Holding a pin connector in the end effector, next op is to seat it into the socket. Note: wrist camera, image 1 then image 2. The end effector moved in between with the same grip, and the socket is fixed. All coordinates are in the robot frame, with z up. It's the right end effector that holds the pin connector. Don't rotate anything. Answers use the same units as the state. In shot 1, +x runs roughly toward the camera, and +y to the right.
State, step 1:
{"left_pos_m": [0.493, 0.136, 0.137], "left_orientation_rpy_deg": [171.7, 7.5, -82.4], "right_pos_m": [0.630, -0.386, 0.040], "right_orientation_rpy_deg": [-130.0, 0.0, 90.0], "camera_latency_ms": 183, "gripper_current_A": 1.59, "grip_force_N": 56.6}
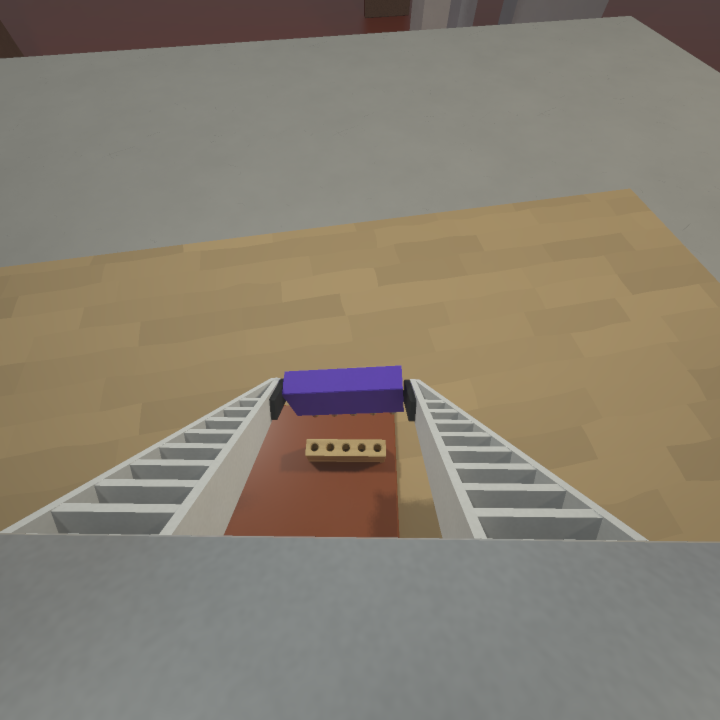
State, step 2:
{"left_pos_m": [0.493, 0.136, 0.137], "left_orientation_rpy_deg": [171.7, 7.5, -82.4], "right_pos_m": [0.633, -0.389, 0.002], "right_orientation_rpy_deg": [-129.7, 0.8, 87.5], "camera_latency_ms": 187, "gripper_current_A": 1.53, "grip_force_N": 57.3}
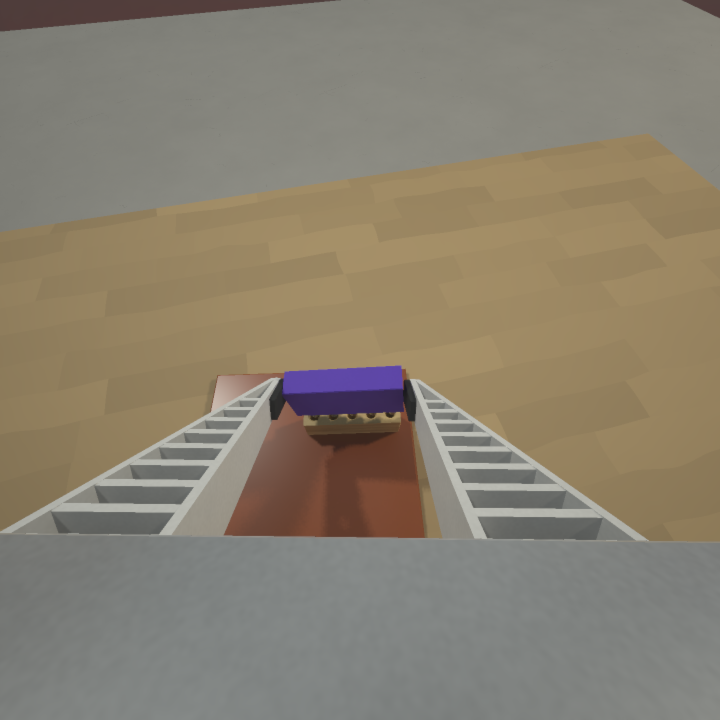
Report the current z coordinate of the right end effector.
0.002
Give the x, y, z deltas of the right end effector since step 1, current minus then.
[0.003, -0.003, -0.038]
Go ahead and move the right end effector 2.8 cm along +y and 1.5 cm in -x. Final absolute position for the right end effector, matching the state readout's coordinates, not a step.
[0.618, -0.361, 0.002]
